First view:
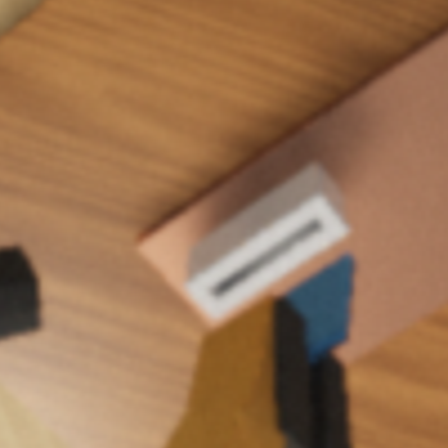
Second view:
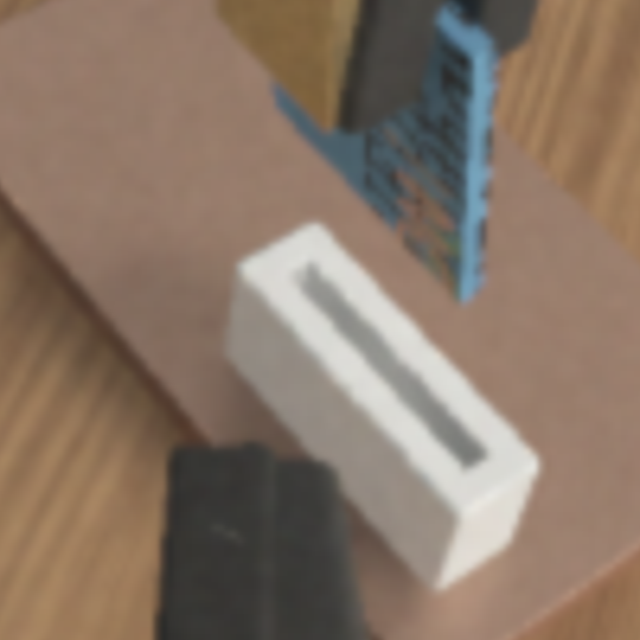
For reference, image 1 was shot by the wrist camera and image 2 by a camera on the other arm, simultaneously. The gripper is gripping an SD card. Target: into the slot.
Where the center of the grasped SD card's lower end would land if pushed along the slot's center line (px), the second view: [349, 317]
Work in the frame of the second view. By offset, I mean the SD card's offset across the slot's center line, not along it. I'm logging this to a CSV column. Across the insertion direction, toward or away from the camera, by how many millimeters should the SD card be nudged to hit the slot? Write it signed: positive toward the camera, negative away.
3.7
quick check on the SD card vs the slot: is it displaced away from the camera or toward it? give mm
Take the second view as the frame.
away from the camera, 3.7 mm
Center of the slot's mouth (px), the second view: [384, 360]
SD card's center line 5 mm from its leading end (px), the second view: [374, 162]
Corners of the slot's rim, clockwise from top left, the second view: [285, 272], [309, 258], [488, 453], [465, 469]
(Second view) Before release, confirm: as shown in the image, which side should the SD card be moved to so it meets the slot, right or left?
Right
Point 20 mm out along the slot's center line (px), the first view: [267, 317]
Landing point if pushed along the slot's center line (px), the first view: [290, 244]
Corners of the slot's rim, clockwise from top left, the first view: [208, 289], [316, 217], [325, 227], [217, 299]
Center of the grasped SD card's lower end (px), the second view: [375, 196]
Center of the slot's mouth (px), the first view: [265, 258]
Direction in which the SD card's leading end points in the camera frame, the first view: [0.09, -0.42, 0.90]
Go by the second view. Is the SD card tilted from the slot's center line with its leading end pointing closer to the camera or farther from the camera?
Farther
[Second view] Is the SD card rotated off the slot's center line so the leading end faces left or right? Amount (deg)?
Right, 7°
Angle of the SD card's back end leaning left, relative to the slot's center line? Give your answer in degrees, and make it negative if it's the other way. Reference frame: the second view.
7
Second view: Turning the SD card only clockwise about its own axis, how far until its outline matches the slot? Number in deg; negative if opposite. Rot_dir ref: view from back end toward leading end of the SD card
0
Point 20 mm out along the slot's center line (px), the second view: [419, 217]
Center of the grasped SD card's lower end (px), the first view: [293, 292]
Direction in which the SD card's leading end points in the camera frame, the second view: [0.05, 0.56, 0.83]
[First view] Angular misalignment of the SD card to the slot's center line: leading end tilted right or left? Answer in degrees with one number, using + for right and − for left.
6
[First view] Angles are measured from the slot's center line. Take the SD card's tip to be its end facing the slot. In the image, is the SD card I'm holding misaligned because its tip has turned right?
Yes
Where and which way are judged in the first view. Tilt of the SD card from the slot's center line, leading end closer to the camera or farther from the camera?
Farther
